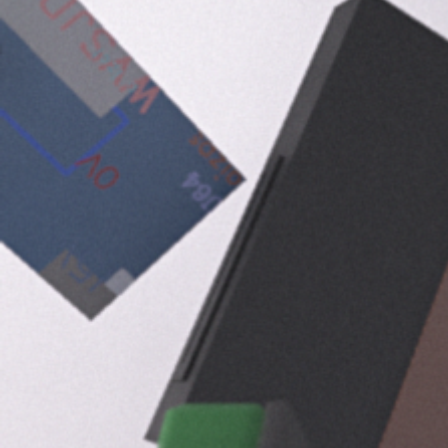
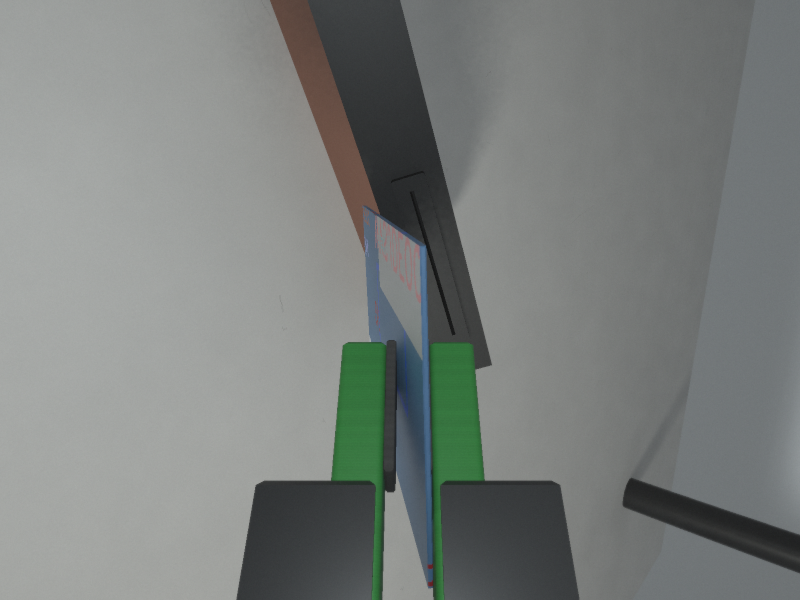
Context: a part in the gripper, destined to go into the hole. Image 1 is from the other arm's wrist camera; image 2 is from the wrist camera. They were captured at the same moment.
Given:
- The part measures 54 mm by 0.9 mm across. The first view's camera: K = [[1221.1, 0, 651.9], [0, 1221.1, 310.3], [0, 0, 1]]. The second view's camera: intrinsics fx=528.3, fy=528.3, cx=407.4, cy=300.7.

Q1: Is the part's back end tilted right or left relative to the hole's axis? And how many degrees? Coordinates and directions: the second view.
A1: Right, 7 degrees
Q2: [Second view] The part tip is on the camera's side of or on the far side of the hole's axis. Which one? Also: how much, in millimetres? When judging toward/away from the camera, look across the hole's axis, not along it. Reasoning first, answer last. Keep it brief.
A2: The second view: tip at [368, 296], hole at [434, 269]
The first view: tip at [170, 249], hole at [225, 264]
Let g be the gap along the axis, d the offset away from the second view's camera, and s the offset to the right in the second view
s ≈ -21.2 mm
In the second view it looks 2.8 mm out along the axis: 0.51 g + 0.85 d + 0.11 s = 2.8
In the first view it looks 14.0 mm out along the axis: 0.97 g - 0.02 d - 0.25 s = 14.0
Solving: g = 9.0 mm, d = 0.6 mm
Answer: Far side, 0.6 mm
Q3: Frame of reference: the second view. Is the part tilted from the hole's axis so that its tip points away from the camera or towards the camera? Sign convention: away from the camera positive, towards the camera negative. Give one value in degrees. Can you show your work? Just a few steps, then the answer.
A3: Tip at [368, 296]
50 mm back along its center line: [392, 351]
If it were straight, that would be at [374, 418]
The difference has a component of 54.9 px towards the camera
At about 3.48 px/mm, that's 54.9 / 3.48 = 15.8 mm
Its back end leans asin(15.8 / 50) = 18° that way, so its tip points away from the camera
Answer: +18
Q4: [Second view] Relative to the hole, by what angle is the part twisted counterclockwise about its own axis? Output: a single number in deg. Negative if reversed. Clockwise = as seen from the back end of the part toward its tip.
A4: -17
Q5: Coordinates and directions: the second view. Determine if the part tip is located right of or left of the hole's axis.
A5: Left
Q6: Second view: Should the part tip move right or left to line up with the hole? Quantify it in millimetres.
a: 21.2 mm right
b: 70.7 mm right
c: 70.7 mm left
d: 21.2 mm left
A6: a
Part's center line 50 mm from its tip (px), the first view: [21, 104]
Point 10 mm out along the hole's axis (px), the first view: [188, 247]
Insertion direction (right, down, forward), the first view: [0.74, 0.41, 0.54]
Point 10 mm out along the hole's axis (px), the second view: [439, 286]
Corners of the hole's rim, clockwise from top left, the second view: [410, 195], [414, 193], [454, 332], [451, 333]
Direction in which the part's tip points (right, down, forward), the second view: [-0.17, -0.24, 0.96]
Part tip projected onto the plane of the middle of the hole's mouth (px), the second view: [367, 281]
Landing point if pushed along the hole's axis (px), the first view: [202, 264]
